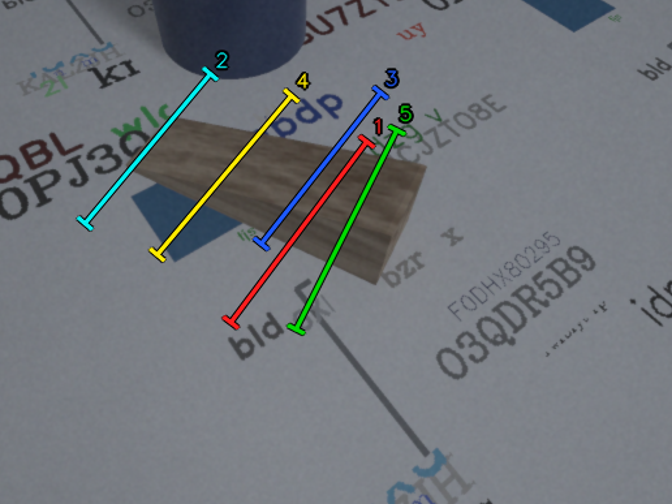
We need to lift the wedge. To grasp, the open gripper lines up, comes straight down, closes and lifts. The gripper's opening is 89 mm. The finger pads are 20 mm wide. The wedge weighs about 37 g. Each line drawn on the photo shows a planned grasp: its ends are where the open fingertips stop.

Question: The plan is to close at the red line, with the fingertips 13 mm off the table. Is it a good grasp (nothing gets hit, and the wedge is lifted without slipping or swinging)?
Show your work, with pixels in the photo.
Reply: Open fingertips: [230, 322] and [366, 141]
Way in: clear.
The fingers overlap it by 16 mm from their tips.
Width at the pads: 30 mm
Once gripped, the pads press on it head-on.
Weight: about 37 g
Center of mass: [297, 192], 11 mm horizontally from the middle of where it's gripped
The pads can hold that.
Answer: Yes
